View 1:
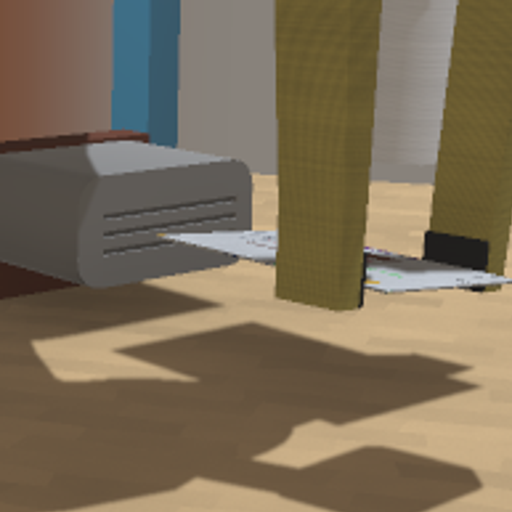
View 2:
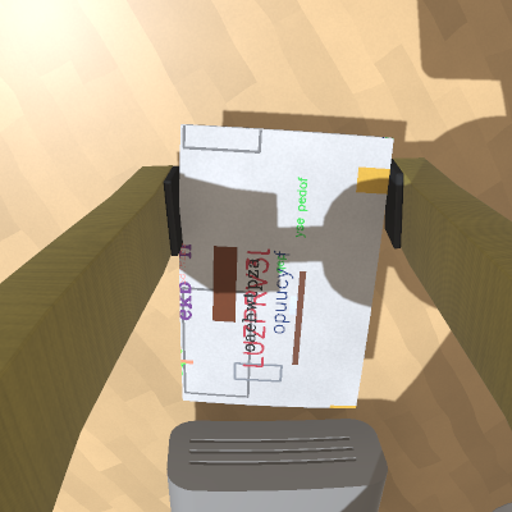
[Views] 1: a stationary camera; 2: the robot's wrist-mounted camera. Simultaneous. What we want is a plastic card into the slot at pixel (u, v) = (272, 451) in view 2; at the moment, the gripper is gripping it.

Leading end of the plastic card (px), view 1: (223,233)
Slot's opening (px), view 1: (172,224)
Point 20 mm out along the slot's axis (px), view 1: (217,235)
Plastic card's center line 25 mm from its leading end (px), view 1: (284,247)
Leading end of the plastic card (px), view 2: (269,405)
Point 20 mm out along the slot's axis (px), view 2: (275,406)
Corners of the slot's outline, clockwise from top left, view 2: (193,450), (349,447), (349,449), (193,452)
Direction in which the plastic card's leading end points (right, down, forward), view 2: [-0.08, 0.95, 0.30]
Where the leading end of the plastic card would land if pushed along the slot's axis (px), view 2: (266,452)
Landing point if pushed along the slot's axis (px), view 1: (176,222)
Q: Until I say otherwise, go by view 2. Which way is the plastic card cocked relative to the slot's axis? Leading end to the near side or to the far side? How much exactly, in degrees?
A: 0 degrees
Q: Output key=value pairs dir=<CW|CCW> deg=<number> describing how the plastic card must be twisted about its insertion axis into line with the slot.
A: dir=CCW deg=5
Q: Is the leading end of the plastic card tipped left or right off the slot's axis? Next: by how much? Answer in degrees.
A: 0 degrees
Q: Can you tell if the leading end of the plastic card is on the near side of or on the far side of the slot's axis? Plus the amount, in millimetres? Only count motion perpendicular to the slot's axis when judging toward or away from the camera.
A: 0.7 mm to the near side
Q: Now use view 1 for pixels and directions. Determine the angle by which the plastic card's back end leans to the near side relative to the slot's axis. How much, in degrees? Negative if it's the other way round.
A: 0
